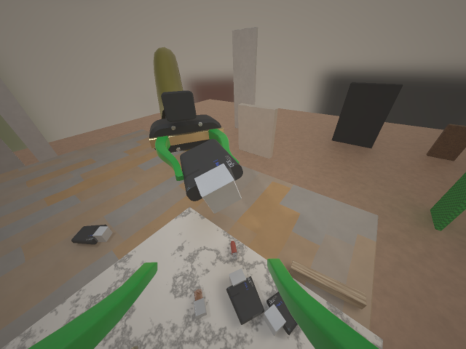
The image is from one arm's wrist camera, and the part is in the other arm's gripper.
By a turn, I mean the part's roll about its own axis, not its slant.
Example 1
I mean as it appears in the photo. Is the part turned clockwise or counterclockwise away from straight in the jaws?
Counterclockwise

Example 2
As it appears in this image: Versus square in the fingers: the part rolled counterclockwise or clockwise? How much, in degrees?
19° counterclockwise

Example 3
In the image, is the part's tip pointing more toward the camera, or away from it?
Toward
